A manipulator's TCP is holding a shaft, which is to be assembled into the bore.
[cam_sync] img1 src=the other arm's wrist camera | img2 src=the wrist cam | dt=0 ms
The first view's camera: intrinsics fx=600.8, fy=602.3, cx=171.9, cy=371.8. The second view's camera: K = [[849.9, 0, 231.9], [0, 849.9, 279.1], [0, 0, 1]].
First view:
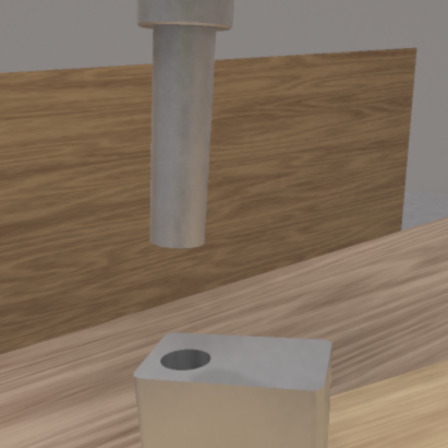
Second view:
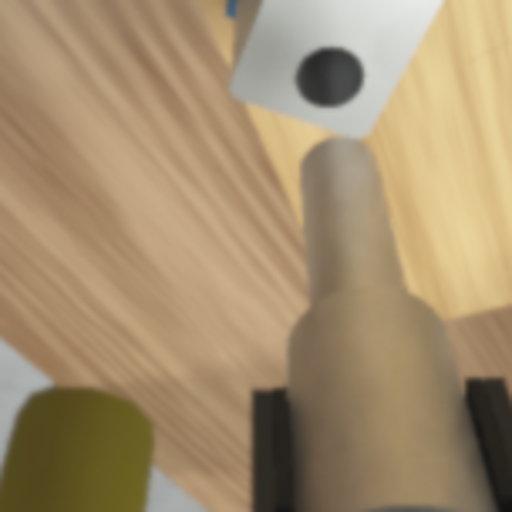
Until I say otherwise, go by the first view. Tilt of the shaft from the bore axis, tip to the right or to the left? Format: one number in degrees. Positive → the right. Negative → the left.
-6

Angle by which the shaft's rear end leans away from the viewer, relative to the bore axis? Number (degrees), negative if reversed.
-1
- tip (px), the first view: (177, 241)
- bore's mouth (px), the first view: (185, 359)
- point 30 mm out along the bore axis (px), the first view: (179, 274)
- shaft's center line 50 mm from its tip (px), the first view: (183, 62)
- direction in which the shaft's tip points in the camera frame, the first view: [-0.03, 0.90, 0.44]
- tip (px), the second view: (338, 171)
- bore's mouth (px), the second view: (329, 78)
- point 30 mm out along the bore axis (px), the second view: (335, 144)
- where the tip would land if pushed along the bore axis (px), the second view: (330, 77)
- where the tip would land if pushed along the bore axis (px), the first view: (185, 359)
